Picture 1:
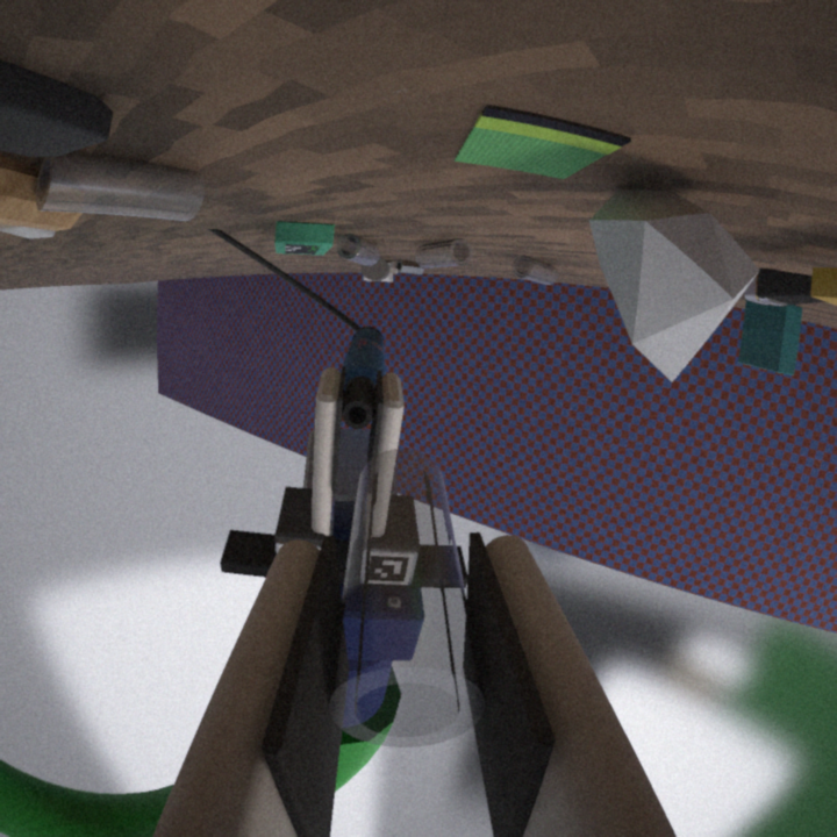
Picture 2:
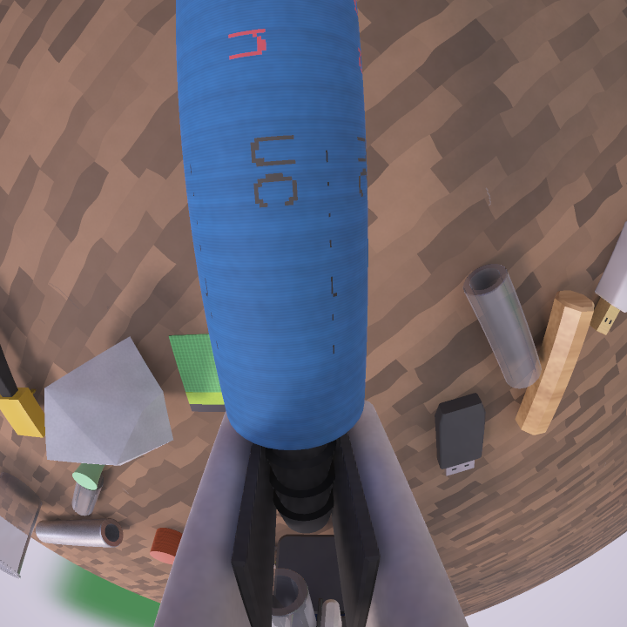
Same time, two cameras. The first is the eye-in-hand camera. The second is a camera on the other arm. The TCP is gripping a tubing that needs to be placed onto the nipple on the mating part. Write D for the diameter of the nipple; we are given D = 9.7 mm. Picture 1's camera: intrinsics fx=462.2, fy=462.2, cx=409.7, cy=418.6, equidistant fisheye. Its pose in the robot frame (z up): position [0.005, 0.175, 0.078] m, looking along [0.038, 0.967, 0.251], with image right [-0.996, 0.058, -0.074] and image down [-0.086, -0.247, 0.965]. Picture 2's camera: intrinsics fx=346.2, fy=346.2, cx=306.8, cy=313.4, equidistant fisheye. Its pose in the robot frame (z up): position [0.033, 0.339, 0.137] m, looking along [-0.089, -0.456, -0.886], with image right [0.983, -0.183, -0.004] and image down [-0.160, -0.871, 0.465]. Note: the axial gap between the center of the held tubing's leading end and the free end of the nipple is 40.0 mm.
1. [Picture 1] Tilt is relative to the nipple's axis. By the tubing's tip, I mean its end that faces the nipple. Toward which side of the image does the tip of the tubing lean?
Right
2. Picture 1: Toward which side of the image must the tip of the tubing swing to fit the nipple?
Left
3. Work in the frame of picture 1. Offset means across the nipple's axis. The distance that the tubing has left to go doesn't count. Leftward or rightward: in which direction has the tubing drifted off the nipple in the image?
Rightward
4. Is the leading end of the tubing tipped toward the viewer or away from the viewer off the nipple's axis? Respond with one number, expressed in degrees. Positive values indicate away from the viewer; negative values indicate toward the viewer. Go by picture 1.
-3
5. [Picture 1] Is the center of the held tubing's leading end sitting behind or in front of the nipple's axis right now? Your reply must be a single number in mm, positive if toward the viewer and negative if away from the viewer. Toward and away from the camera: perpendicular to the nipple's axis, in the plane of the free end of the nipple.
-0.4
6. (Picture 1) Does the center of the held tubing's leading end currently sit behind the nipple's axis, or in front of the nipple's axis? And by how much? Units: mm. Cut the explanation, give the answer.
0.4 mm behind
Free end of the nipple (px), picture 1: (357, 415)
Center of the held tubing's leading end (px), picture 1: (401, 486)
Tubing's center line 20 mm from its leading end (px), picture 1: (403, 556)
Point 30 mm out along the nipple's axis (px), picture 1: (351, 461)
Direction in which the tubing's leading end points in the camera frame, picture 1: [-0.03, -0.36, 0.93]
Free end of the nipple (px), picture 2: (306, 514)
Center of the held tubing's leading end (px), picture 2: (278, 591)
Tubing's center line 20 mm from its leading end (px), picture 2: (288, 614)
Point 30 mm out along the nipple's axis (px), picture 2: (314, 578)
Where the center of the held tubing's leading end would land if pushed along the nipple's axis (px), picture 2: (250, 513)
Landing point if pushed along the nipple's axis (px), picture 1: (393, 417)
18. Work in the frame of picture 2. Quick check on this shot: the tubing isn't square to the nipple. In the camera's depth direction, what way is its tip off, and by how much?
Away from the camera, 3°
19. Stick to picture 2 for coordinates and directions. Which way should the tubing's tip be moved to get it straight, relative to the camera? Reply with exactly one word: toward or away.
toward
